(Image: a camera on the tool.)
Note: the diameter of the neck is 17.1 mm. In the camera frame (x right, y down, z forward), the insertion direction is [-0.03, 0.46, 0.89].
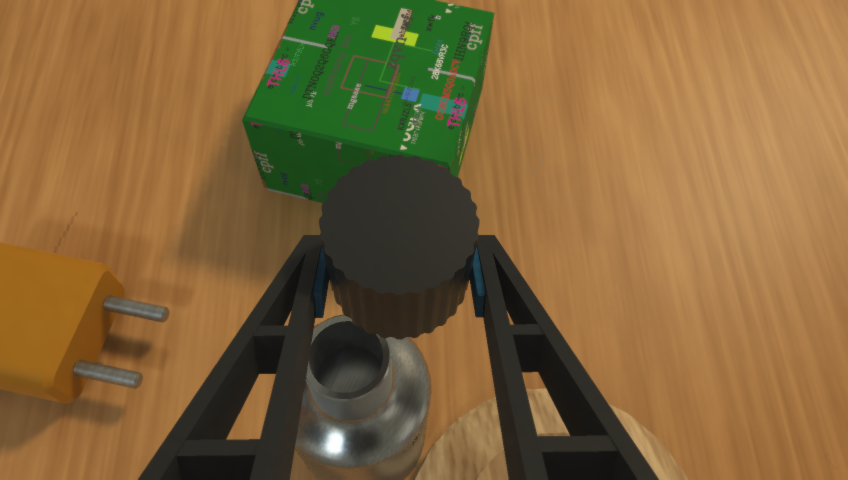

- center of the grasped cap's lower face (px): (399, 273)
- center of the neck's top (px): (346, 356)
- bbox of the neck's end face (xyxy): [300, 313, 391, 400]
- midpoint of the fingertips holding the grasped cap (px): (399, 246)
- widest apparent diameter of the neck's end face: 91 px
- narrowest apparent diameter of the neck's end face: 86 px
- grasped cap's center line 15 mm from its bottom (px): (399, 227)
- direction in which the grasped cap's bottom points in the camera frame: [-0.03, 0.46, 0.89]
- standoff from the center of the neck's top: 27.6 mm
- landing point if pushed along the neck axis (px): (399, 334)
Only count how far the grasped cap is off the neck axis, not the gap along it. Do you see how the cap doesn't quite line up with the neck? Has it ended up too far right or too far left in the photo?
It's ended up too far right.
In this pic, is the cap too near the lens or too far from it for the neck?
Too far
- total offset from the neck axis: 11.0 mm
